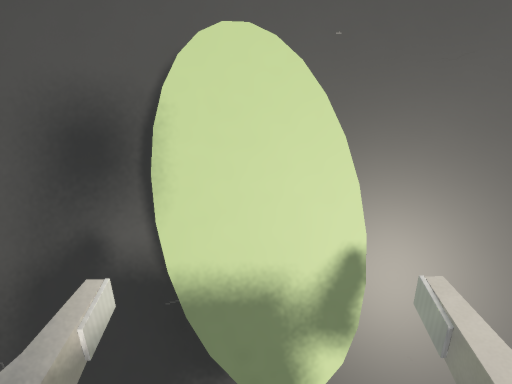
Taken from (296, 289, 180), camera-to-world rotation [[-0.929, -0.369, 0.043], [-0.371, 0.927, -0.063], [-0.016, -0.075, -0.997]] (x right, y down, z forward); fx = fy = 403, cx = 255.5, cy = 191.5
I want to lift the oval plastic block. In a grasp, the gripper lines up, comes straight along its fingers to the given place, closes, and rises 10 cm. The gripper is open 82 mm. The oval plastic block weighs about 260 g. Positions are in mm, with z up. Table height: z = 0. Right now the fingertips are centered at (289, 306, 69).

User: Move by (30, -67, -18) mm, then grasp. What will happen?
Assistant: The fingers miss it, and close on air.
